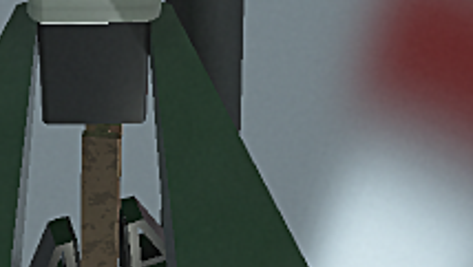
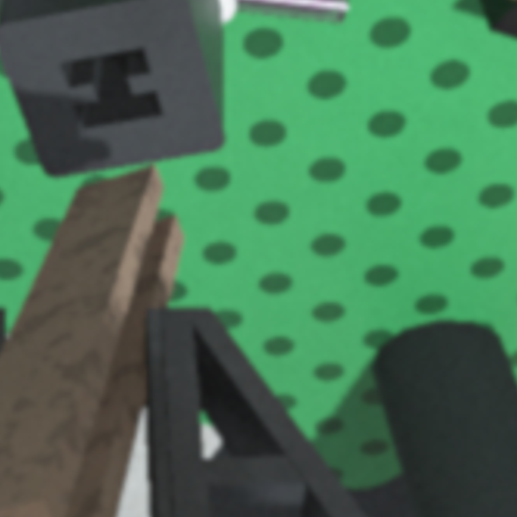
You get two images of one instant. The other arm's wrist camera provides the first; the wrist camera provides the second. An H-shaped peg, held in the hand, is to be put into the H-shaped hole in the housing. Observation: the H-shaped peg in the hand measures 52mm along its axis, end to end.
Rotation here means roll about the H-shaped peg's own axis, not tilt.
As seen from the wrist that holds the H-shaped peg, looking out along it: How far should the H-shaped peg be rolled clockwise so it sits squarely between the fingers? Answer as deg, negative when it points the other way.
23
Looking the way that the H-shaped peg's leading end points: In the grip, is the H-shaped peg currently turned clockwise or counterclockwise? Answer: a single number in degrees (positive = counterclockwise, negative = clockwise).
23
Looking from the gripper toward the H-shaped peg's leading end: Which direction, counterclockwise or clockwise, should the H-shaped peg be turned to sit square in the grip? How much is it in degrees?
23° clockwise
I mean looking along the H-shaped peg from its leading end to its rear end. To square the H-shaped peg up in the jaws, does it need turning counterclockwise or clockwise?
Counterclockwise
